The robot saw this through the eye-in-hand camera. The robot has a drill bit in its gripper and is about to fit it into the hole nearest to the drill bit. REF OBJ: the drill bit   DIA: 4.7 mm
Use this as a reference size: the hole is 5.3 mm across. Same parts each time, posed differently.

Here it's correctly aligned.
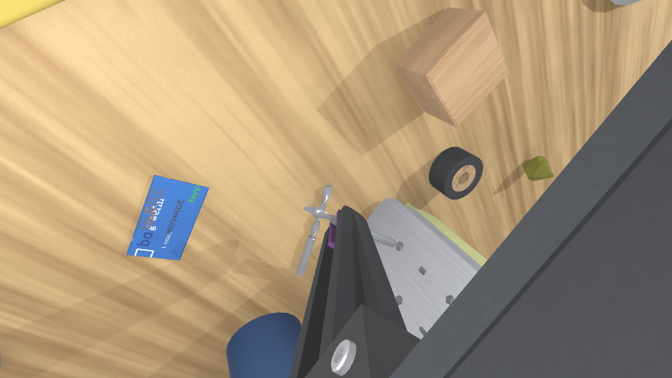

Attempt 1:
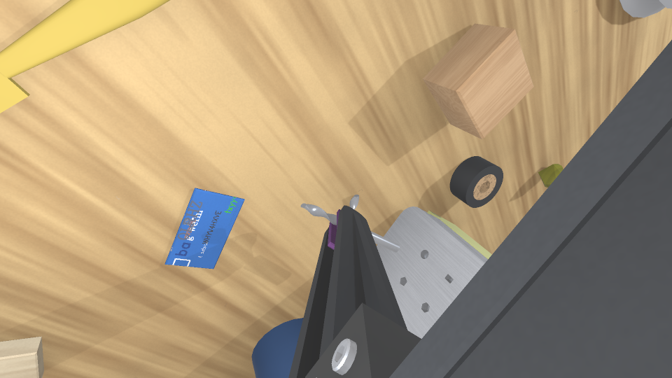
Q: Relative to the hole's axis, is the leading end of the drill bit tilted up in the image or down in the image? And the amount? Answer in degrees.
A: Down, 2°

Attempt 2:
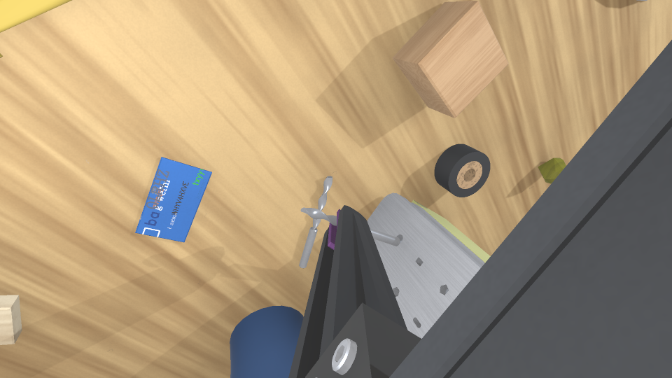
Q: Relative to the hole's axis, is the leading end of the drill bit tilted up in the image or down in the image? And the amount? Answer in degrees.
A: Up, 4°

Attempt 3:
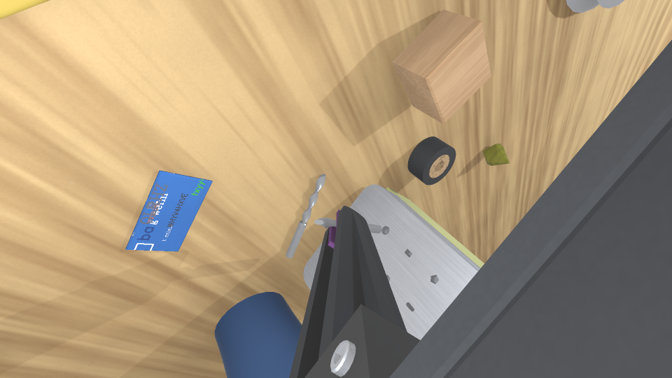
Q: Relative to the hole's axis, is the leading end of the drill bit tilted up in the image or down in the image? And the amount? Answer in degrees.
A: Up, 6°

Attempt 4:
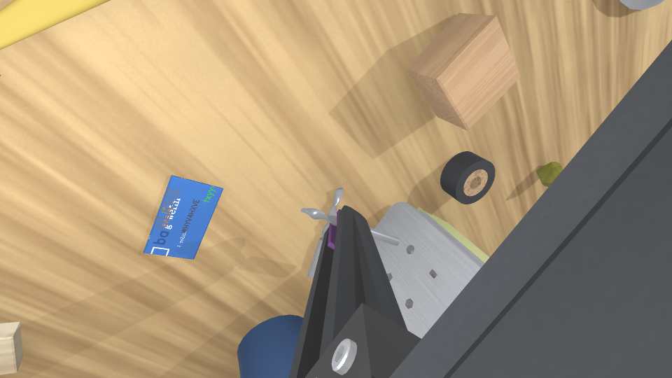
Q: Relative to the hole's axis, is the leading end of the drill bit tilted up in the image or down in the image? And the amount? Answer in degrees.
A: Up, 4°
